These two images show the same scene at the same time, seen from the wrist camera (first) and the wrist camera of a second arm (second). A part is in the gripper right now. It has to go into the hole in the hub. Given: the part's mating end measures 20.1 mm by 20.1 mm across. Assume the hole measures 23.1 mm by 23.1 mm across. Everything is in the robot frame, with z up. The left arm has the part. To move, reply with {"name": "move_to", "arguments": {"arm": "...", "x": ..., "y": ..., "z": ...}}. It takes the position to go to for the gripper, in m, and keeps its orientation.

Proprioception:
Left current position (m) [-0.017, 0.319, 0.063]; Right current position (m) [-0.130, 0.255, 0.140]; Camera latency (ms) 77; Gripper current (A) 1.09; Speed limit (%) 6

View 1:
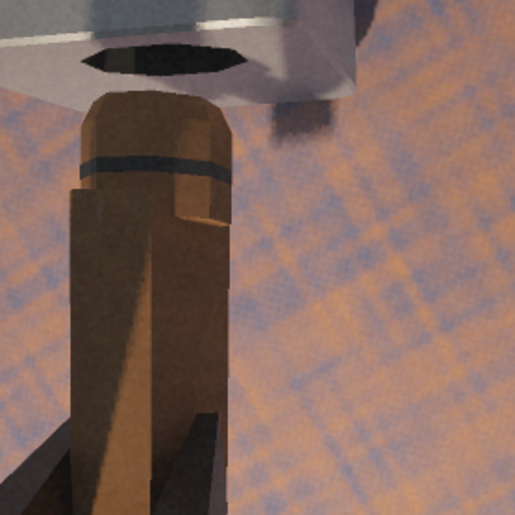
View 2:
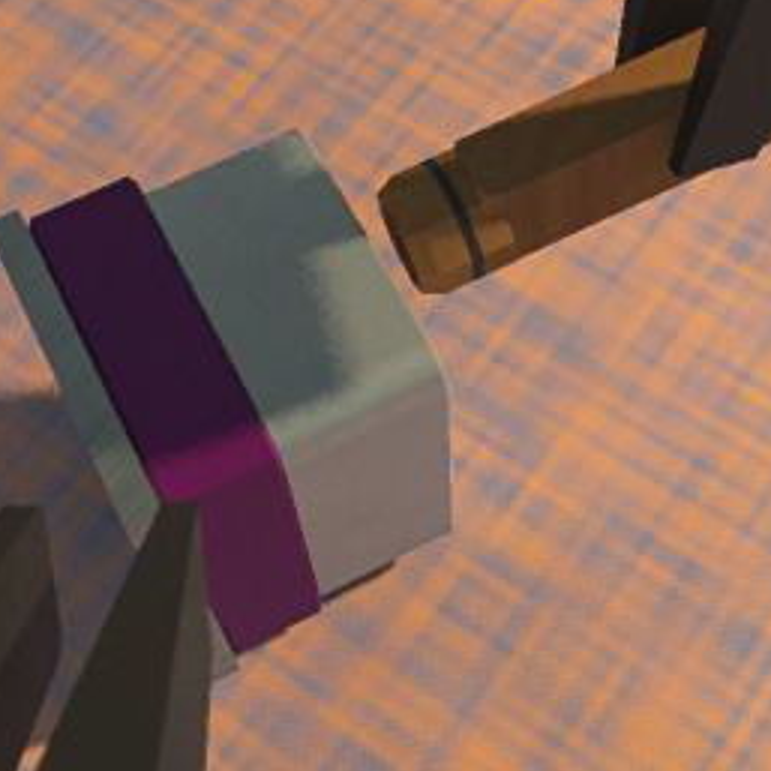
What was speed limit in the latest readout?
6%
